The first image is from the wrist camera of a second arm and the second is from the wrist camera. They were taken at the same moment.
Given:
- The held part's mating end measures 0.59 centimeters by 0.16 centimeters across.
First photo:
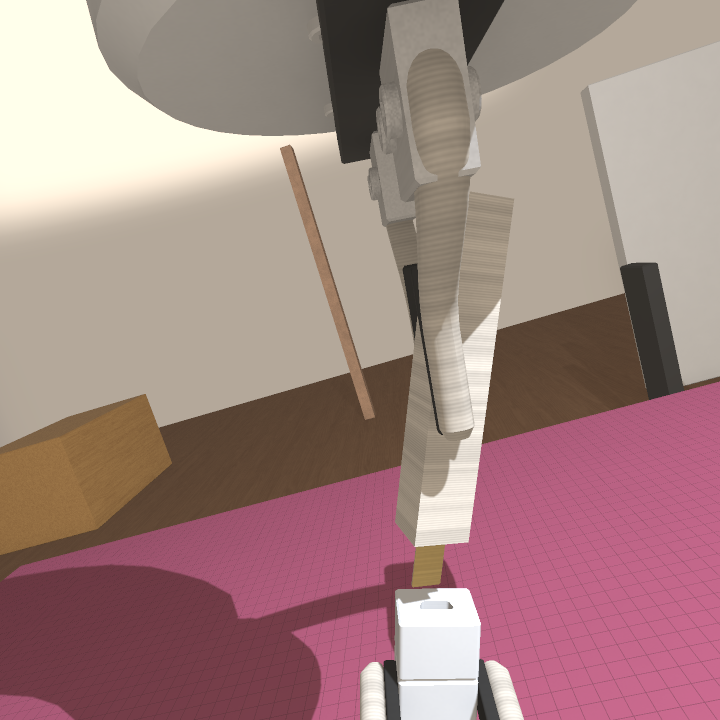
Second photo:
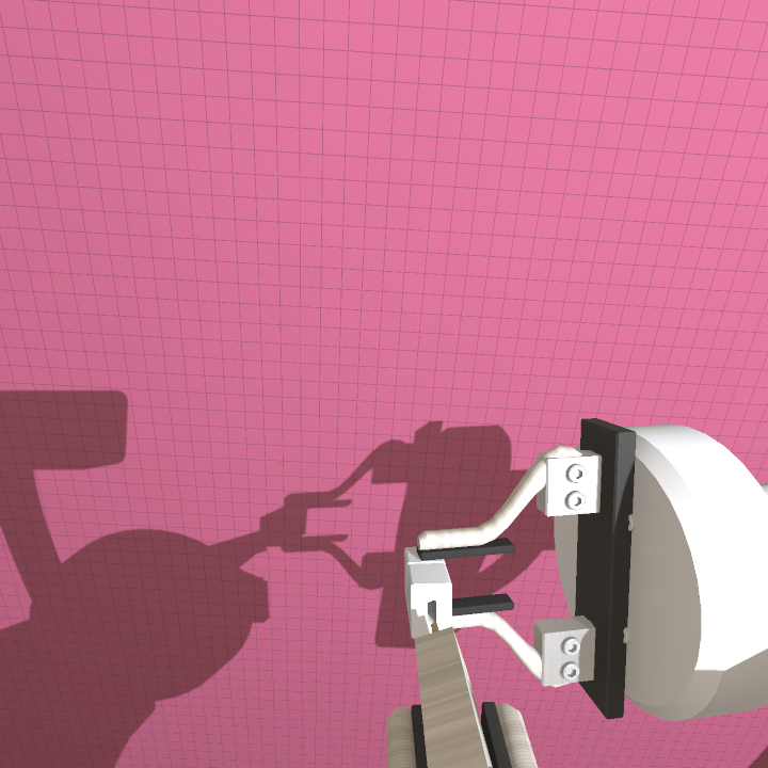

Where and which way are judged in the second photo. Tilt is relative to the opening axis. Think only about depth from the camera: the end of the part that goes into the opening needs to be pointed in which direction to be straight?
Toward the camera

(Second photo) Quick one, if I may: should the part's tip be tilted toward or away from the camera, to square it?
Toward

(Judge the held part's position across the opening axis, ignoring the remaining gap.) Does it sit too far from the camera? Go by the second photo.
Yes.

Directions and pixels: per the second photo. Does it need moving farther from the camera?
No.

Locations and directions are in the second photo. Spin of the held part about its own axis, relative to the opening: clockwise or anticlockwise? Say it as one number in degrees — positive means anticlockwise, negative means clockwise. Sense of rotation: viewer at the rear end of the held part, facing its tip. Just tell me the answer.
17.5

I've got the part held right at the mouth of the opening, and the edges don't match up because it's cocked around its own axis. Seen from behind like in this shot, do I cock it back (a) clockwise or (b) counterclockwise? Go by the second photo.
a

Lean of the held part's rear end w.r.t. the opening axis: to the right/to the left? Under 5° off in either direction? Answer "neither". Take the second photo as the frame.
neither
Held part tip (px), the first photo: (424, 583)
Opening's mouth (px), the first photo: (435, 605)
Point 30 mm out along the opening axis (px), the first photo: (439, 457)
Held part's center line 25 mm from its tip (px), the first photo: (439, 457)
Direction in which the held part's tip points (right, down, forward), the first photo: [-0.09, 0.98, 0.15]
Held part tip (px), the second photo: (436, 631)
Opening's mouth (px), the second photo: (431, 611)
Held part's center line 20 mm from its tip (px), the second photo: (445, 678)
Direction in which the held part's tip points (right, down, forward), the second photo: [0.01, -0.03, 1.00]
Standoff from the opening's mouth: 5.0 mm
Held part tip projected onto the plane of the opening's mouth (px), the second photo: (434, 620)
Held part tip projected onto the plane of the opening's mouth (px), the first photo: (424, 607)
